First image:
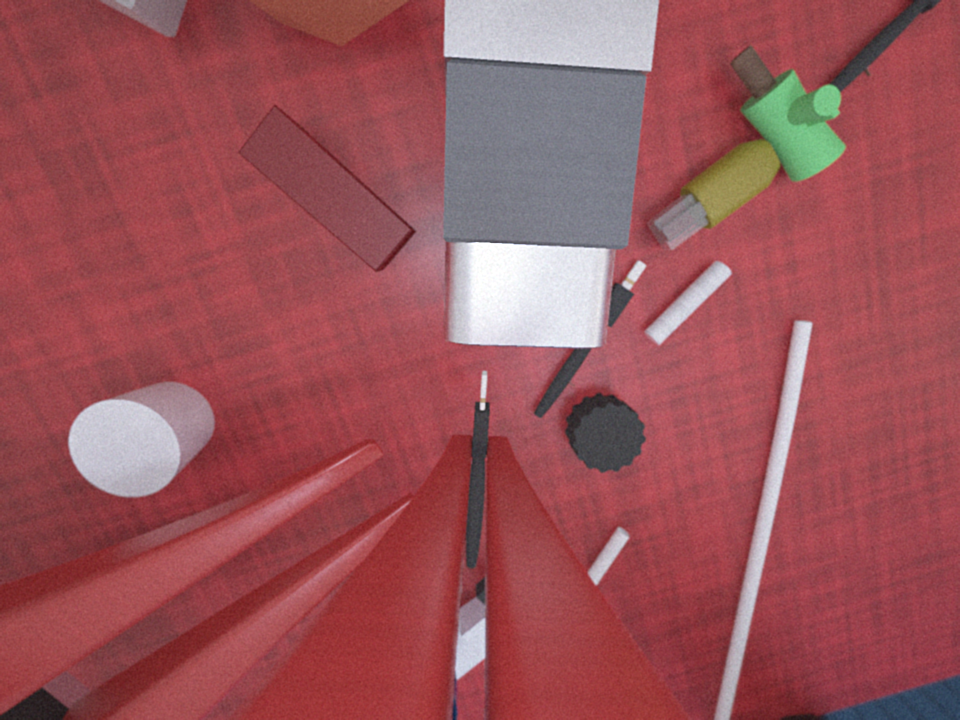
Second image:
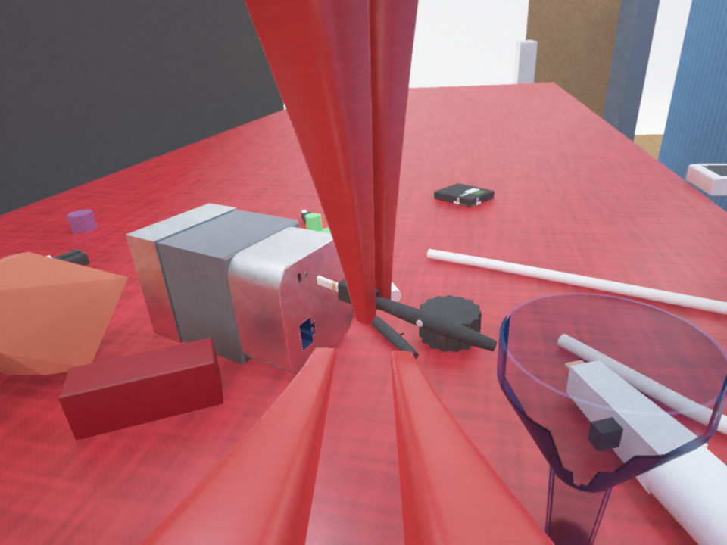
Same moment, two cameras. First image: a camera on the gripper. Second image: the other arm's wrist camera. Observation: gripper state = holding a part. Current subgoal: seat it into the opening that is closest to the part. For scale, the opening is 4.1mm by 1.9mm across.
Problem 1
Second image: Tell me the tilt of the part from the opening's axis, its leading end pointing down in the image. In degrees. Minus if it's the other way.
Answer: -6
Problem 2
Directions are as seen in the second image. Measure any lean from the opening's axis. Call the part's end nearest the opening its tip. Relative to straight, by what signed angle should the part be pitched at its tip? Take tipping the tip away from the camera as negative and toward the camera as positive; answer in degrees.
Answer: -3°
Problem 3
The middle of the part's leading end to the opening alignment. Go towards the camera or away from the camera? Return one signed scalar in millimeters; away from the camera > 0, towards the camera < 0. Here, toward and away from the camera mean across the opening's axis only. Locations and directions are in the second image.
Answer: 1
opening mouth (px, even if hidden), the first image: [485, 340]
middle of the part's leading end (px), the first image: [484, 373]
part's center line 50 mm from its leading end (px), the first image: [474, 522]
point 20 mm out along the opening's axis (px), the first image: [482, 410]
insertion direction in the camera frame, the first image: [0.04, -0.97, -0.23]
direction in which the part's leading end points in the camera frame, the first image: [0.06, -0.94, -0.34]
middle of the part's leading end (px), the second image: [318, 279]
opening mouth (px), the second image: [299, 278]
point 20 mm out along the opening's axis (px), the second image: [343, 289]
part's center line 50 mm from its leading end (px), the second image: [444, 327]
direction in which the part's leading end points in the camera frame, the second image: [-0.84, -0.29, 0.45]
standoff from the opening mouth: 9 mm
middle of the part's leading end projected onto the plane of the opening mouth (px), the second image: [299, 275]
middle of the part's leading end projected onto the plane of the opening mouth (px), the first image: [486, 341]
